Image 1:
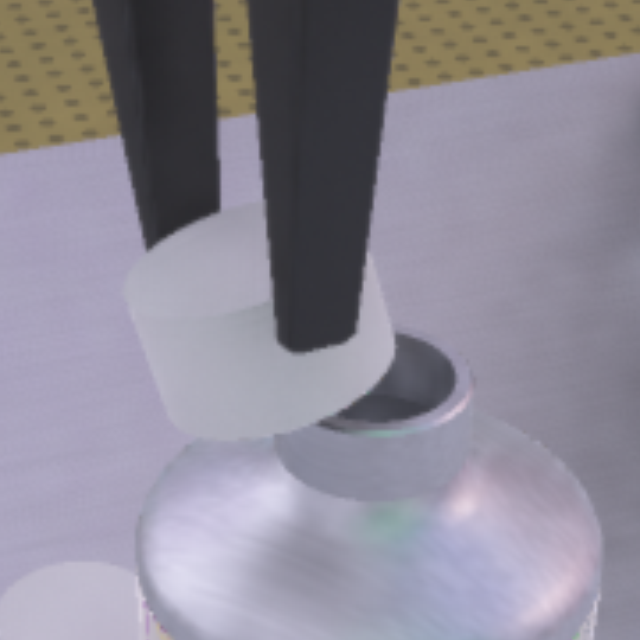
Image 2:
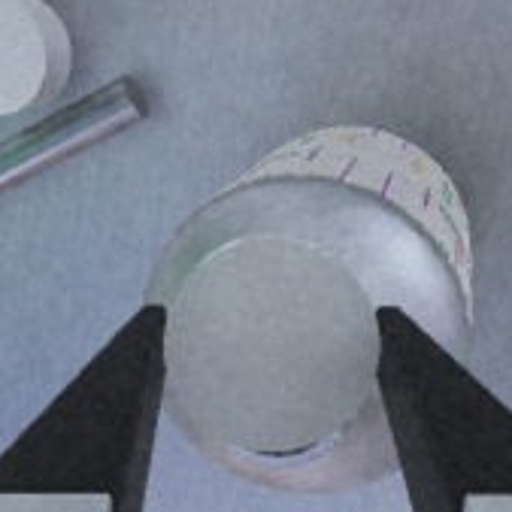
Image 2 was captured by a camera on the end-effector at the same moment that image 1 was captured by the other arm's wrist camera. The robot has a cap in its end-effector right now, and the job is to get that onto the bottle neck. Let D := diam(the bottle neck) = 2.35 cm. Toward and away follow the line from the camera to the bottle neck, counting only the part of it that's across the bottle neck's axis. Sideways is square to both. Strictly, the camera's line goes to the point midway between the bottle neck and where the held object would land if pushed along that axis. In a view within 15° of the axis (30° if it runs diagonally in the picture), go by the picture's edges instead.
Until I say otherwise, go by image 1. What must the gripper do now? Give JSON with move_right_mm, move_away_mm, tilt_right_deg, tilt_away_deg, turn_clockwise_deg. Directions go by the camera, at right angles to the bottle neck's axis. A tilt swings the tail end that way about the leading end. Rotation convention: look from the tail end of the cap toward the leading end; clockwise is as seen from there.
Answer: {"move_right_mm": 10.9, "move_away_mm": 6.7, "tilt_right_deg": 16, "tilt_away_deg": -5, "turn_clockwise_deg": 0}

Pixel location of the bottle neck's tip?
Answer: [374, 375]

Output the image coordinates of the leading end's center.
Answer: [280, 376]

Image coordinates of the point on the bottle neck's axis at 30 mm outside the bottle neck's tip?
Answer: [383, 136]

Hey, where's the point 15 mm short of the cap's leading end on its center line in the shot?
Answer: [241, 257]

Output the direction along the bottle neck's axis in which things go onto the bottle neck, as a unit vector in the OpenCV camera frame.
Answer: [-0.01, 0.72, 0.70]

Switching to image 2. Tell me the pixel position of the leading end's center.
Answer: [268, 329]

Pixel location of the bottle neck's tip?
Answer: [272, 400]

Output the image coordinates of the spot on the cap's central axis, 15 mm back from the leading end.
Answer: [271, 348]

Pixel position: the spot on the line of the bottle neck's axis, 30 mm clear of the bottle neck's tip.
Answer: [223, 499]

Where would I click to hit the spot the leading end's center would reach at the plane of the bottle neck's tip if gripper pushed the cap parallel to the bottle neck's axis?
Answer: [274, 320]

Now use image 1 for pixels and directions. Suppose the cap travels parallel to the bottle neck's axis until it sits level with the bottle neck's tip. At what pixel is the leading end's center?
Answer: [280, 406]
